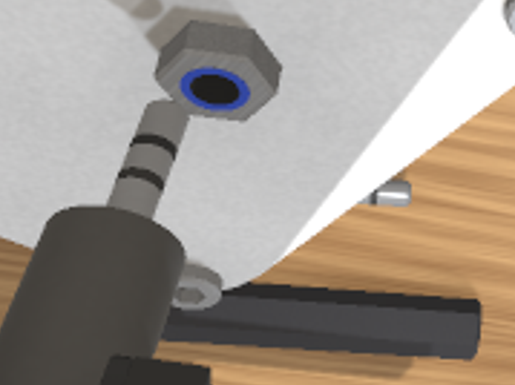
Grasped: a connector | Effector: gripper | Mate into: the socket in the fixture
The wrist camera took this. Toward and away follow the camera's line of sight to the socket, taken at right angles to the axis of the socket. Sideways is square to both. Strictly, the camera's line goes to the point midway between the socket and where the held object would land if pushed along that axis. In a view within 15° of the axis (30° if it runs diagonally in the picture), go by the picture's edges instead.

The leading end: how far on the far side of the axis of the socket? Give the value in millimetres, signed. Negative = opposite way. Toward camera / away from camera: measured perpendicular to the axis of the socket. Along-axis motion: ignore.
-1.1
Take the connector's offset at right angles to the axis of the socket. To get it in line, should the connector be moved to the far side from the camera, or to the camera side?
To the far side from the camera, 1.1 mm.
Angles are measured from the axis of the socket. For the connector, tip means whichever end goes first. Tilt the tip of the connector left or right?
Left
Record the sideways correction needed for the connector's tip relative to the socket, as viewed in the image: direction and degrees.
Left, 5°
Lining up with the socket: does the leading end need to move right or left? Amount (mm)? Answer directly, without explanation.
3.2 mm right
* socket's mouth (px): [215, 89]
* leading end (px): [169, 109]
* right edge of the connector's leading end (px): [184, 113]
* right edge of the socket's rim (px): [239, 94]
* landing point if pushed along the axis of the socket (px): [178, 73]
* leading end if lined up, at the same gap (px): [207, 125]
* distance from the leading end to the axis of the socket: 3.3 mm
